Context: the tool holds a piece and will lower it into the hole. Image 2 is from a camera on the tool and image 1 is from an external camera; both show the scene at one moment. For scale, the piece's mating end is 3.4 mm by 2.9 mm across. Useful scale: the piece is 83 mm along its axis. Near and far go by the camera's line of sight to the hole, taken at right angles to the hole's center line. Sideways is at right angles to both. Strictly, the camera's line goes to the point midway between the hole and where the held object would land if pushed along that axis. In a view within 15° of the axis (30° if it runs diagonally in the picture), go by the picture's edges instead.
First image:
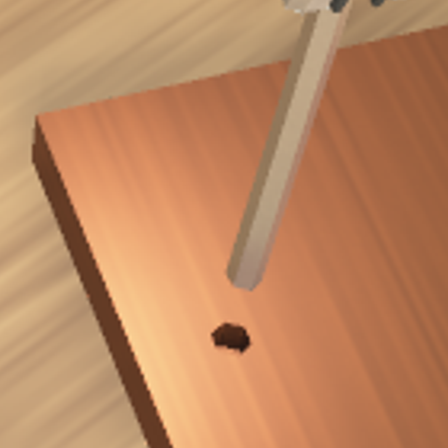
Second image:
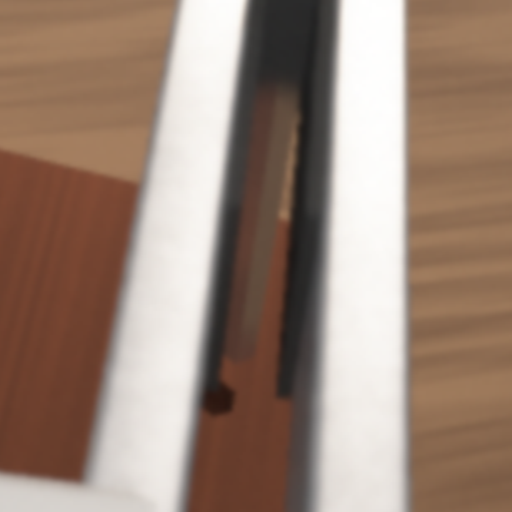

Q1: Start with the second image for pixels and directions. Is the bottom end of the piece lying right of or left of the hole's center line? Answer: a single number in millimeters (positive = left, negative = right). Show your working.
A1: Tip at [238, 347], hole at [215, 397]
Gap along the axis ≈ 9.5 mm
Pushed straight in, it lands at [214, 399]
Its miss has a component of 0.6 px left
Scale that way ≈ 11.31 px/mm
Offset = 0.6 / 11.31 = 0.1 mm
Answer: 0.1

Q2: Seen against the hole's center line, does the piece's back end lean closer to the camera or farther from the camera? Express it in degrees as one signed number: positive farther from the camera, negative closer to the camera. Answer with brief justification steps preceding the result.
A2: If it were straight, the piece would be seen about 32° from end-on
It's seen about 25° from end-on
Its back end leans 32 - 25 = 7° closer to the camera, so its tip points farther from the camera
Answer: -7

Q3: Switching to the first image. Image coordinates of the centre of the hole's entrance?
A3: [231, 339]

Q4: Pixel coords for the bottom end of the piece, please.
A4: [242, 278]

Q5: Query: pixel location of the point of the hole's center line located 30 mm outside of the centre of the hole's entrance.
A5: [269, 143]

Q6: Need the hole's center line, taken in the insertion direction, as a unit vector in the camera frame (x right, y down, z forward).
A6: [-0.01, 0.69, 0.72]

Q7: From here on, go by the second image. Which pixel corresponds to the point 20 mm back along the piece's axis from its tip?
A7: [255, 229]

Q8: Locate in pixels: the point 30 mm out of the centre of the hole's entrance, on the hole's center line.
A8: [300, 210]

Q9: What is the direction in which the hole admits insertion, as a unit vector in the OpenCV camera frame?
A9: [-0.21, 0.64, 0.74]

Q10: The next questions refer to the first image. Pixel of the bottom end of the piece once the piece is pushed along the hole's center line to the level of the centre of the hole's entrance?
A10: [231, 337]

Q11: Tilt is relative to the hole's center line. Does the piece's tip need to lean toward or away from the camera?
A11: It needs to lean away from the camera.

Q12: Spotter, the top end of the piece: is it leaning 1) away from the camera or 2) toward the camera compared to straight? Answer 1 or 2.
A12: 1
